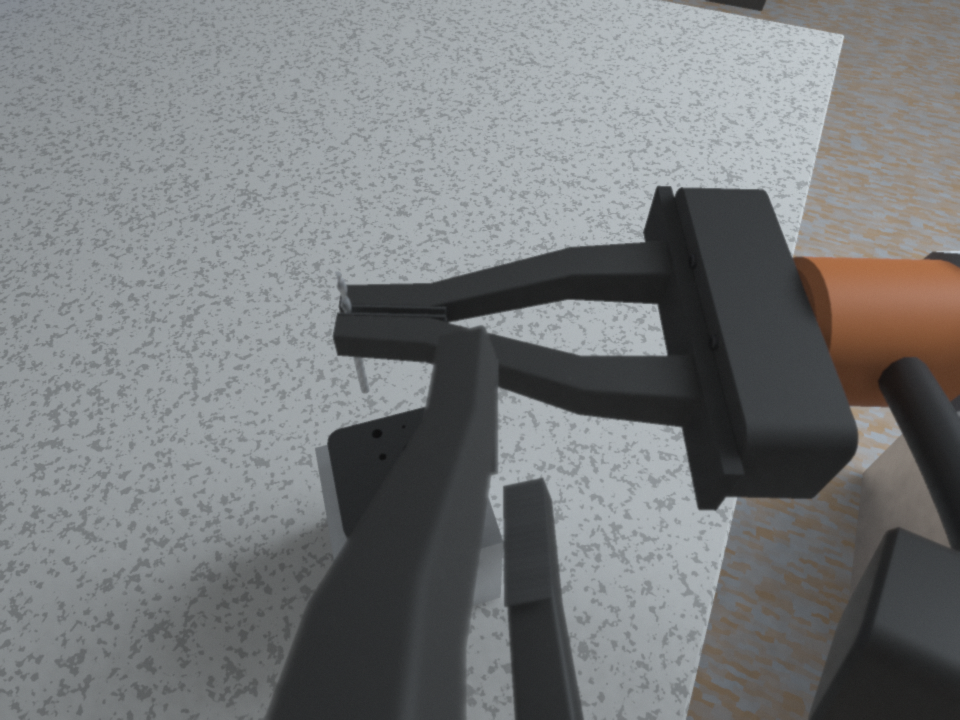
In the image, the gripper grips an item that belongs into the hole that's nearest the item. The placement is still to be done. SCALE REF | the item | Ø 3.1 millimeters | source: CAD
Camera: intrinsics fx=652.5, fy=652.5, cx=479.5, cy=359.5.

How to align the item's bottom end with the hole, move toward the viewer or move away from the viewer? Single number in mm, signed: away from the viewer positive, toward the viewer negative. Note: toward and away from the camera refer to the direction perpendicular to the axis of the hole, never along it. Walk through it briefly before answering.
Lower end at (365, 390), hole at (382, 456)
Gap along the axis ≈ 51.4 mm
Pushed straight in, it lands at (383, 457)
Its miss has a component of 1.1 px toward the viewer
Scale that way ≈ 2.02 px/mm
Offset = 1.1 / 2.02 = 0.5 mm
So: +0.5
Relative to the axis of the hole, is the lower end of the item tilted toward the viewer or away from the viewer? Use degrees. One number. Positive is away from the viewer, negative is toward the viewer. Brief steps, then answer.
Lower end at (365, 390)
50 mm back along its center line: (341, 286)
If it were straight, that would be at (341, 299)
The difference has a component of 13.3 px away from the viewer
At about 2.34 px/mm, that's 13.3 / 2.34 = 5.7 mm
Its back end leans asin(5.7 / 50) = 7° that way, so its lower end points toward the viewer
So: -7
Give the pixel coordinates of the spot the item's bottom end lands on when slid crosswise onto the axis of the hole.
(364, 389)
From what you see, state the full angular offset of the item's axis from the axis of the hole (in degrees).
7
